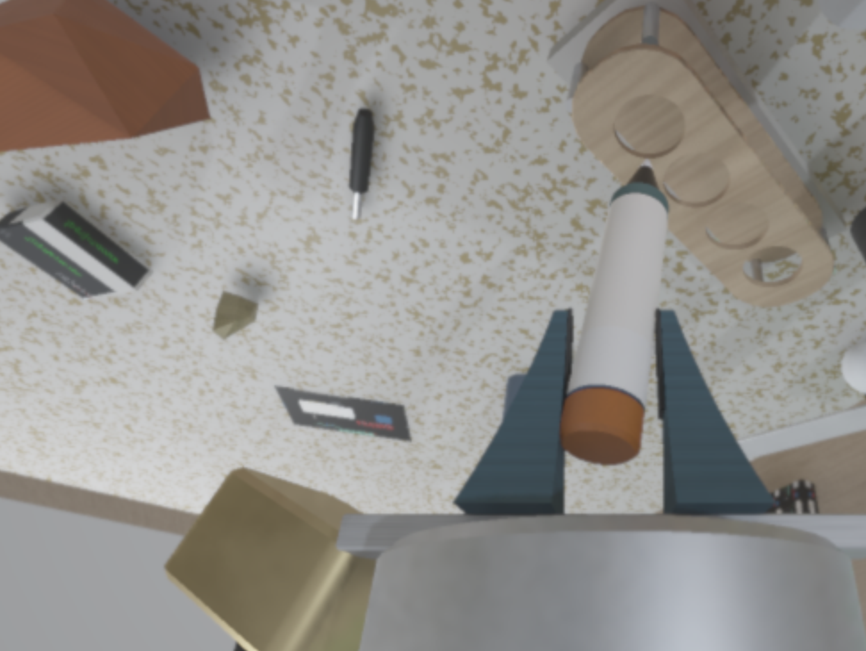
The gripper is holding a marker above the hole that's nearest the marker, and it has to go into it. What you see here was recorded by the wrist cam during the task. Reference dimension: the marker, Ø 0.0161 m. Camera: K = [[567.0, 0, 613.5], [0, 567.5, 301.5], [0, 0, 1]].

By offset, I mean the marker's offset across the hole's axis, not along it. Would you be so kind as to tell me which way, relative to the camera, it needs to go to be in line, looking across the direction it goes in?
Toward the camera
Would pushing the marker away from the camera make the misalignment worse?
Yes
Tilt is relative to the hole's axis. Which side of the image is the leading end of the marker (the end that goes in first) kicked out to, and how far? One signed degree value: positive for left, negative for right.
-4°
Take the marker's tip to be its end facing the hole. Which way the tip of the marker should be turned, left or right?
It should be turned to the left.
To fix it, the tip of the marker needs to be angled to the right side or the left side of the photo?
It needs to be angled to the left side.
